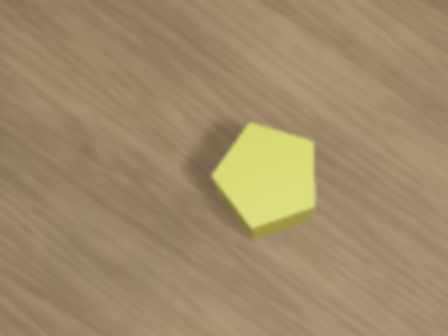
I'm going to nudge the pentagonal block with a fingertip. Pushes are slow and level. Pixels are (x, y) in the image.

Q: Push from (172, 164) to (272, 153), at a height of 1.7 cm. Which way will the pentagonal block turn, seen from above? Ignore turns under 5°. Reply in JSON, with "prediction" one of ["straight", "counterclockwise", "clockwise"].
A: {"prediction": "clockwise"}
